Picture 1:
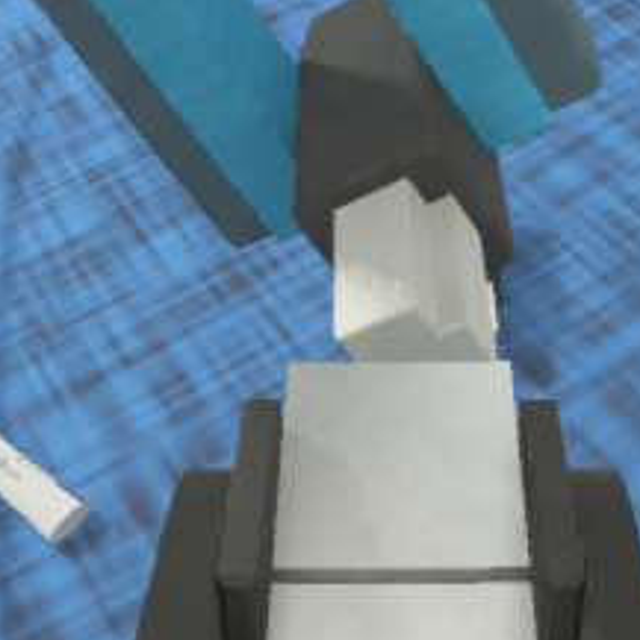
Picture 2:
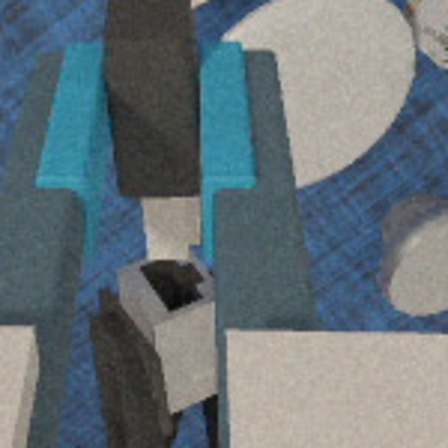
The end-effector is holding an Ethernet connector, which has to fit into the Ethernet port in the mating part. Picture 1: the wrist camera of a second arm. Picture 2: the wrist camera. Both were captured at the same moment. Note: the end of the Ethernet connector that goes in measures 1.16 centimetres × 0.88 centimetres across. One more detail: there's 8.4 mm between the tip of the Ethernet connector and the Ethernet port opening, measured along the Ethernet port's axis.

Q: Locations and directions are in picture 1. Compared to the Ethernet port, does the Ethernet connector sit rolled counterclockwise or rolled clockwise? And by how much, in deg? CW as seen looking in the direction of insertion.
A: Clockwise, 29 degrees
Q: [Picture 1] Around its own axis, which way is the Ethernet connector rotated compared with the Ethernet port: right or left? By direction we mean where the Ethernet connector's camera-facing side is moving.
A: Left
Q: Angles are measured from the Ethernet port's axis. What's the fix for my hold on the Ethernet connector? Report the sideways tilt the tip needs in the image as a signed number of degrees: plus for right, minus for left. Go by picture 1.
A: -2°
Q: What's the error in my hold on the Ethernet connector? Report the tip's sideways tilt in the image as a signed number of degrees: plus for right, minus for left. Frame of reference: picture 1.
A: 2°
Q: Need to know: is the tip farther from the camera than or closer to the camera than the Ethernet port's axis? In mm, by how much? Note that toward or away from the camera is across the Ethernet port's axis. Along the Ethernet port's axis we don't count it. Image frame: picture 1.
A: Farther, 2.3 mm
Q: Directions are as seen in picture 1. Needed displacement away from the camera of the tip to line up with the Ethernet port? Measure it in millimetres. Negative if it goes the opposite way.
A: -2.3
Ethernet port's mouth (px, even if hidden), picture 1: (399,437)
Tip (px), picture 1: (415,370)
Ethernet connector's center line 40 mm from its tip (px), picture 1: (394,74)
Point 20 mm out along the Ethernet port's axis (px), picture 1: (397,245)
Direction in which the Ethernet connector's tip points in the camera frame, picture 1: [0.04, 0.53, -0.85]
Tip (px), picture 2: (168,235)
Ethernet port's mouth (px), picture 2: (170,282)
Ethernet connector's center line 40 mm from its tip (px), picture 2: (150,43)
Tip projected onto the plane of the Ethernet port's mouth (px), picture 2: (170,271)
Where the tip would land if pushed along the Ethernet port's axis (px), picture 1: (416,458)
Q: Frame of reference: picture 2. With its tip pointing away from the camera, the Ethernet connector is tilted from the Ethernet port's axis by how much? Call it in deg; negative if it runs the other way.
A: 1
